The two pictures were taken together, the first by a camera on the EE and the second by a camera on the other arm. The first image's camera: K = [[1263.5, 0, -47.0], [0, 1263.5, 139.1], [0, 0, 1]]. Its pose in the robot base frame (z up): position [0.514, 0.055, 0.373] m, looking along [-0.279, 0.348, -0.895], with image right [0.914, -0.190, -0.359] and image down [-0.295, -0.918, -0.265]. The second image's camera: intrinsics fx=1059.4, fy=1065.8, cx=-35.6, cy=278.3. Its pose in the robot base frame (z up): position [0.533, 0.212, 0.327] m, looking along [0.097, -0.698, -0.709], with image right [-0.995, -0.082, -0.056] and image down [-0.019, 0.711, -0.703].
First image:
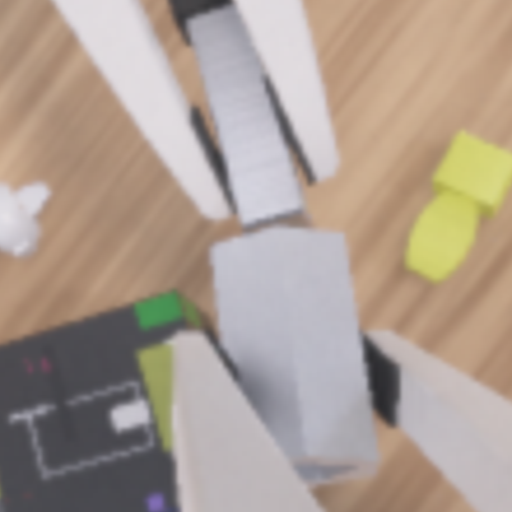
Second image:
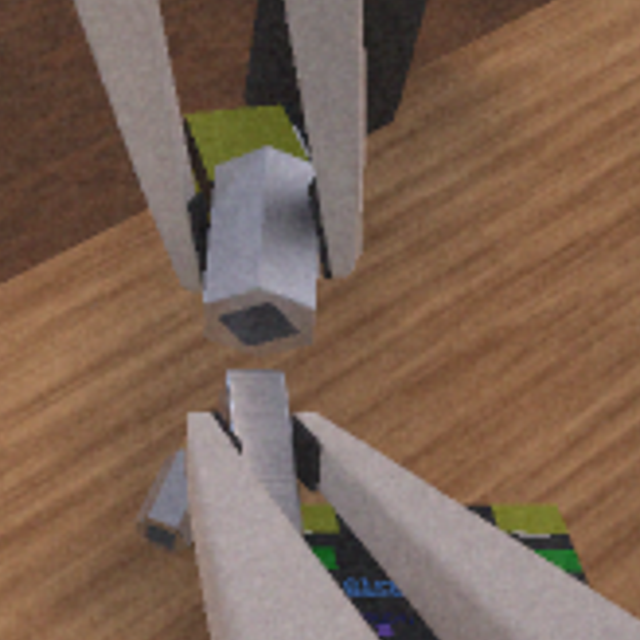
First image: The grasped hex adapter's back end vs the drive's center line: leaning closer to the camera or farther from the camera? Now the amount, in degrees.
1° farther

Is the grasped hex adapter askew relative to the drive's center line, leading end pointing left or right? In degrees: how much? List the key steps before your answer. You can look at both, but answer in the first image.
Leading end at (276, 251)
30 mm back along its center line: (306, 471)
If it were straight, that would be at (337, 466)
The difference has a component of 31.8 px left
At about 8.04 px/mm, that's 31.8 / 8.04 = 4.0 mm
Its back end leans asin(4.0 / 30) = 8° that way, so its leading end points right
So: 8° right

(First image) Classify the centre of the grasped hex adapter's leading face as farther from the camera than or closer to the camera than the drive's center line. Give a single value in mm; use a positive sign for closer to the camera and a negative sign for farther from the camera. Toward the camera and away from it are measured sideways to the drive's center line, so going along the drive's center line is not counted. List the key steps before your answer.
The first image: leading end at (276, 251), drive at (279, 231)
The second image: leading end at (258, 325), drive at (251, 382)
Let g be the gap along the axis, d the offset away from the first image's camera, and s the offset to the right in the first image
s ≈ -1.1 mm
In the first image it looks 2.6 mm out along the axis: 0.93 g + 0.37 d = 2.6
In the second image it looks 9.1 mm out along the axis: 0.86 g - 0.5 d + 0.06 s = 9.1
Solving: g = 6.0 mm, d = -8.0 mm
So: 8.0

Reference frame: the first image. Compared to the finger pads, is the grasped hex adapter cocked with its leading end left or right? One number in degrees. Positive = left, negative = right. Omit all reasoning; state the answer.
0
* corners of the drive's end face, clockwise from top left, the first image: (246, 229), (302, 213), (311, 232), (257, 247)
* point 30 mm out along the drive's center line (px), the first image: (336, 432)
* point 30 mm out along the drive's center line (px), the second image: (237, 239)
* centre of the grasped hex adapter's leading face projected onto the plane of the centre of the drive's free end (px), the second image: (262, 356)
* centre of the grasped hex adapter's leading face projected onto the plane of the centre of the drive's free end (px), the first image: (266, 212)
